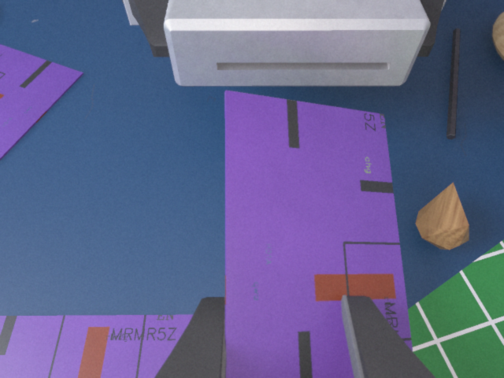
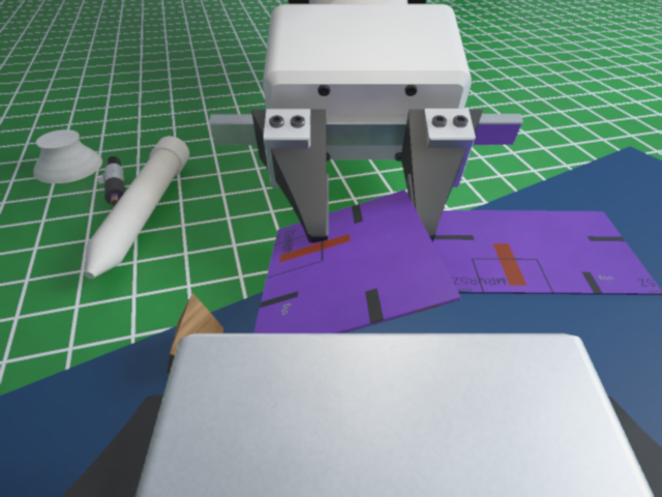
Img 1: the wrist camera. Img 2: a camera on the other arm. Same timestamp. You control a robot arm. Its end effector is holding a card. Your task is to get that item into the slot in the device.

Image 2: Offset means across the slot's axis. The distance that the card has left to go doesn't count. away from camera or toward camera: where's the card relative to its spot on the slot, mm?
away from camera, 3.2 mm
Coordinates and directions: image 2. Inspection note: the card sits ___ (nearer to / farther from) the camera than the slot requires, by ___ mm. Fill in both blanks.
Farther from, 3.2 mm
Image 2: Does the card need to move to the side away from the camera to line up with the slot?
No
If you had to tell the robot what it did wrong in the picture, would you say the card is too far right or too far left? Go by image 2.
I'd say it's too far left.
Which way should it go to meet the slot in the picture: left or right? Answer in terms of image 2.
Right
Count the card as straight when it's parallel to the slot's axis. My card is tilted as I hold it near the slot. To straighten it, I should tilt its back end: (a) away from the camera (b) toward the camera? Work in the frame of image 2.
b
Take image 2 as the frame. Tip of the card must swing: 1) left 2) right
1
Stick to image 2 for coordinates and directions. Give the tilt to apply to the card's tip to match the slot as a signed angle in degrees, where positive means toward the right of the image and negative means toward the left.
-2.0°
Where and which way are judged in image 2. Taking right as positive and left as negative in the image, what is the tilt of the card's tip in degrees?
2.0°
